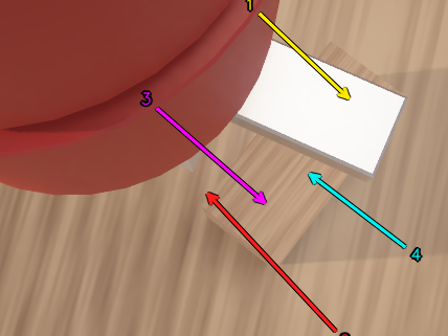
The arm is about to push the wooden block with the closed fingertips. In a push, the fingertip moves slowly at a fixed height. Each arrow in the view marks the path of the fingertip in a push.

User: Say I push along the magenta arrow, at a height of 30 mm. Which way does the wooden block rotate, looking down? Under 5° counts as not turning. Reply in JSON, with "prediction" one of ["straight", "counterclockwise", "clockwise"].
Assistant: {"prediction": "counterclockwise"}
